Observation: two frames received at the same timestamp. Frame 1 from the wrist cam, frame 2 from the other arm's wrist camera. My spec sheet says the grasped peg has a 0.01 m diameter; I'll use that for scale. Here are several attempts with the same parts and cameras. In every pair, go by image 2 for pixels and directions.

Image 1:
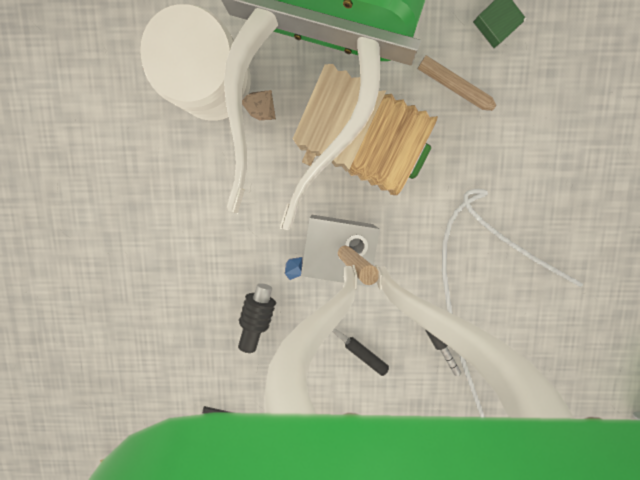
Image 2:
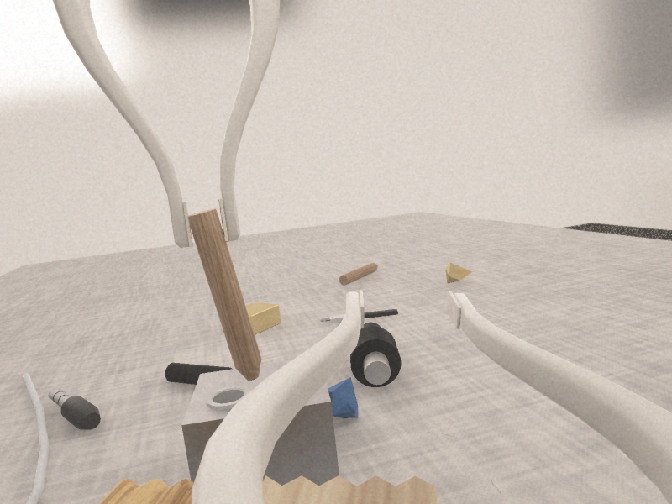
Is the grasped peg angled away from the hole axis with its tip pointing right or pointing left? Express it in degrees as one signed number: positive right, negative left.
+9
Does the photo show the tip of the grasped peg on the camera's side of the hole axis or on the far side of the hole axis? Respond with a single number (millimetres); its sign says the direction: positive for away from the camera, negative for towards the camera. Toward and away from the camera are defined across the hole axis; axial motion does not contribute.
+3.2
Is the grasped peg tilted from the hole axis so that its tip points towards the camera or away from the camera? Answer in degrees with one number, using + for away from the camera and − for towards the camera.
0
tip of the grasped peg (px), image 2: [252, 377]
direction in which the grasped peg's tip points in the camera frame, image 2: [0.24, 0.95, 0.21]

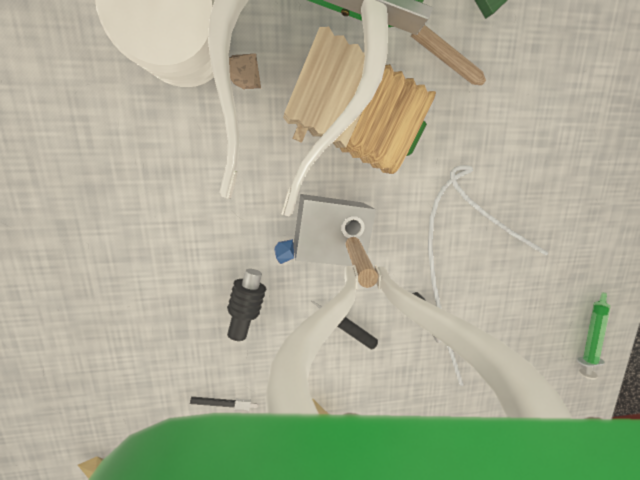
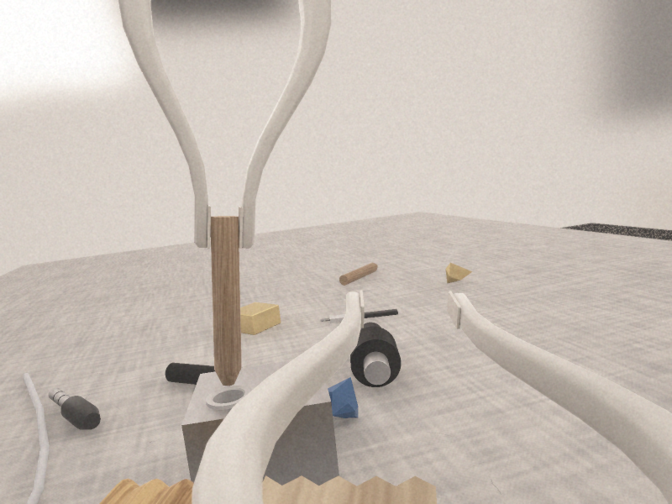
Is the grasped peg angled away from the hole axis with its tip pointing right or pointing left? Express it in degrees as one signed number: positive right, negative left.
-7
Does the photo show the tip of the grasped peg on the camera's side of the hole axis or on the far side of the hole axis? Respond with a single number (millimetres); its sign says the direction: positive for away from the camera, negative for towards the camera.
+9.4
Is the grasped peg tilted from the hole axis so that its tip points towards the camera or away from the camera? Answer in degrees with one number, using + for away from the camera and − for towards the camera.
-1
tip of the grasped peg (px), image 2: [228, 383]
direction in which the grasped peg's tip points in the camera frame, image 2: [0.00, 0.99, 0.11]

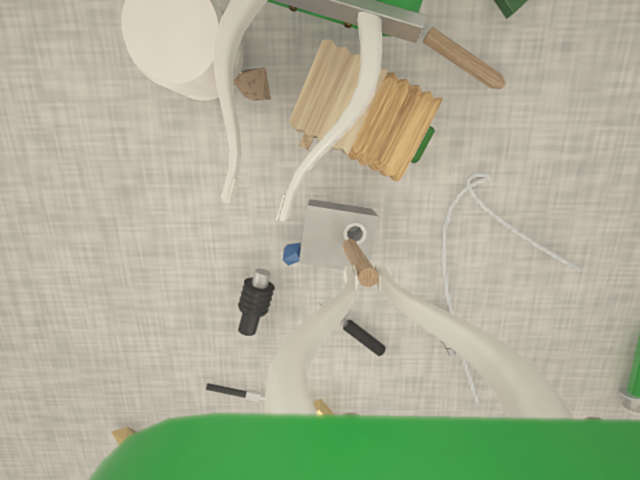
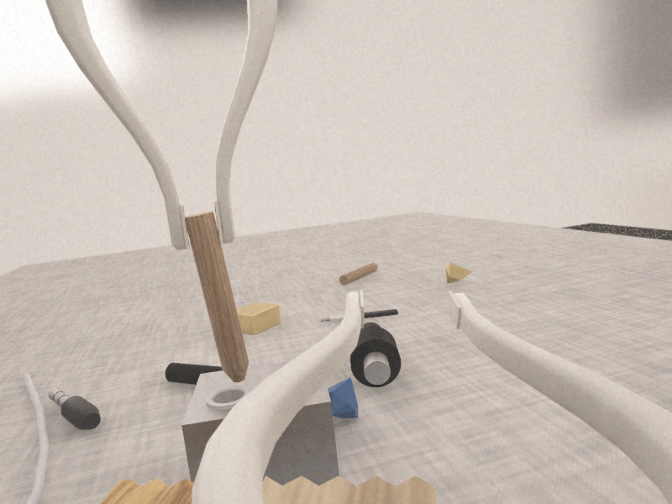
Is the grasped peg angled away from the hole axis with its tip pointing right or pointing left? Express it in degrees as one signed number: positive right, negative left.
+5
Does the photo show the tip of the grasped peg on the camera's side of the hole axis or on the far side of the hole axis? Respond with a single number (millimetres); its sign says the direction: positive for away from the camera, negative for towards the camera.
+6.4
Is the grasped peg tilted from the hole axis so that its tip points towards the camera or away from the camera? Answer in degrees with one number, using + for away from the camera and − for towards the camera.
0
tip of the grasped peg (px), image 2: [239, 379]
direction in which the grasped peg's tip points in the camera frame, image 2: [0.18, 0.96, 0.19]

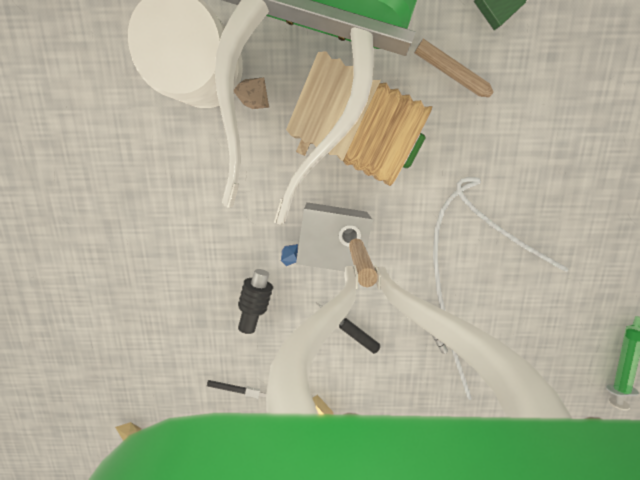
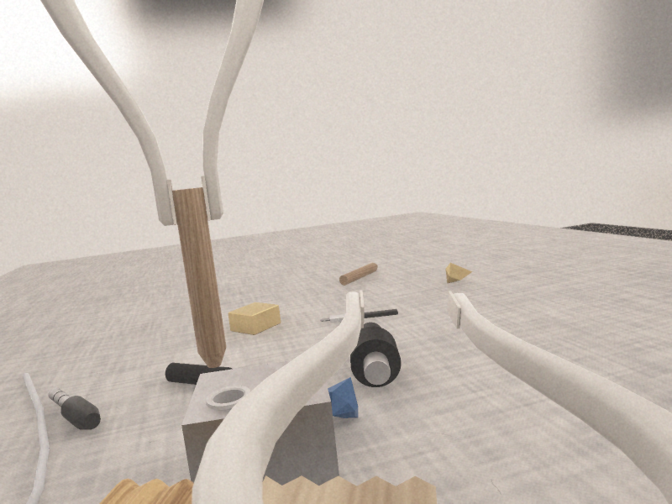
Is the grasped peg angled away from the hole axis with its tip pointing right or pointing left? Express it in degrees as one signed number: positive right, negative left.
0
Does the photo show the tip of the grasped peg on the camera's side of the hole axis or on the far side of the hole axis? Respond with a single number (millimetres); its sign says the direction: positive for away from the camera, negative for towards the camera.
+2.3
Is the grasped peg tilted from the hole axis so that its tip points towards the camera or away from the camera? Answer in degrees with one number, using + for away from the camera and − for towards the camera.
0
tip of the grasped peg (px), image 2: [214, 365]
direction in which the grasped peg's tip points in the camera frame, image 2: [0.10, 0.98, 0.17]
